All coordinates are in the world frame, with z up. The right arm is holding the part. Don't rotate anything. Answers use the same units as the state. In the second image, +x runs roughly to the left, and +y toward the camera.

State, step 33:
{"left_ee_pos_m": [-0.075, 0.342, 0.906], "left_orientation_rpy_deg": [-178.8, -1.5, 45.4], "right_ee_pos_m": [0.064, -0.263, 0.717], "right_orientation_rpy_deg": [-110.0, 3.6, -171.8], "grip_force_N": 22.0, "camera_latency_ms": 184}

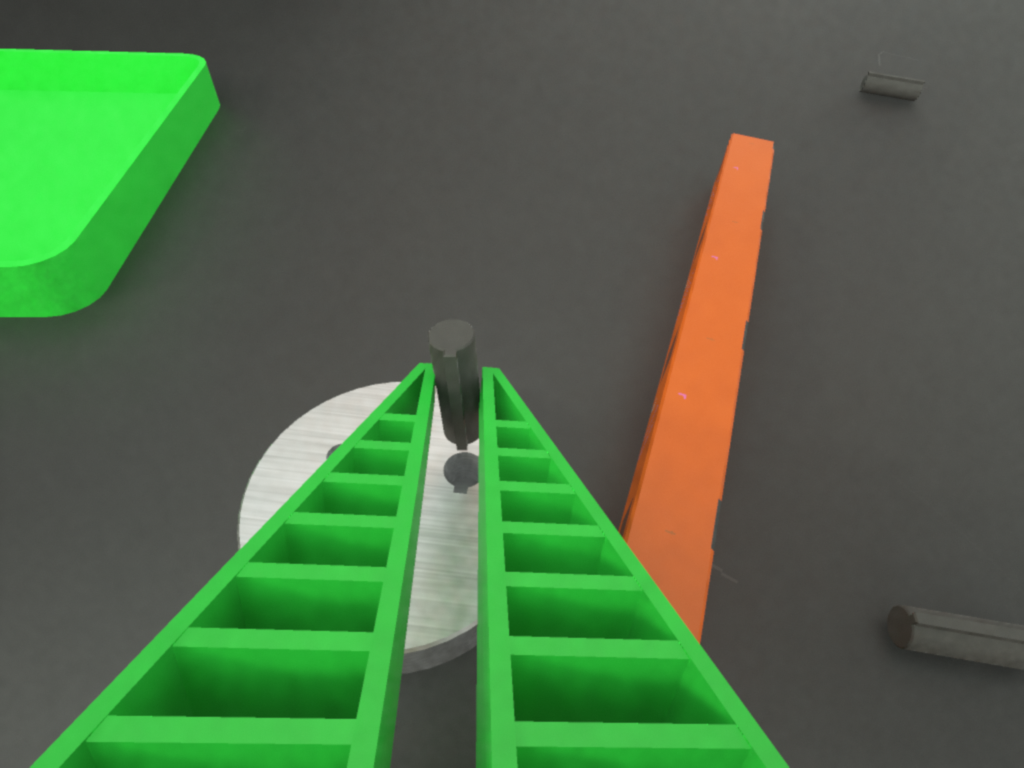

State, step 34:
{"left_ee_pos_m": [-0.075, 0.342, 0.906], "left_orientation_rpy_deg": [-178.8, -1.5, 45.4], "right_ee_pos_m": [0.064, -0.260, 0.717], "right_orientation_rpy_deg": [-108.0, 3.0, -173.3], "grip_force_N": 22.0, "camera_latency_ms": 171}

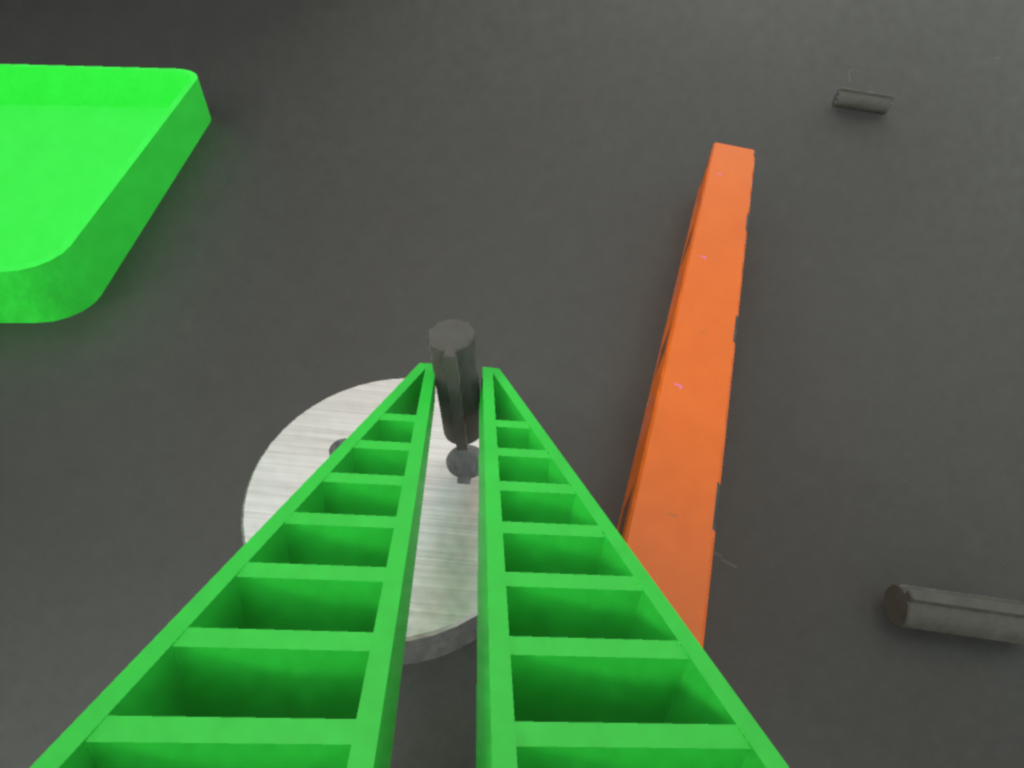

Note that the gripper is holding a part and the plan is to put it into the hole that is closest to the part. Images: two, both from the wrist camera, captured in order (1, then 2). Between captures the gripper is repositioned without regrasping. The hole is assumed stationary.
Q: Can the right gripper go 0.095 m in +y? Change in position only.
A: [0.000, 0.095, 0.000]
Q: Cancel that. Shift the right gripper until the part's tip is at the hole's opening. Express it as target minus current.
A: [-0.001, 0.002, -0.009]
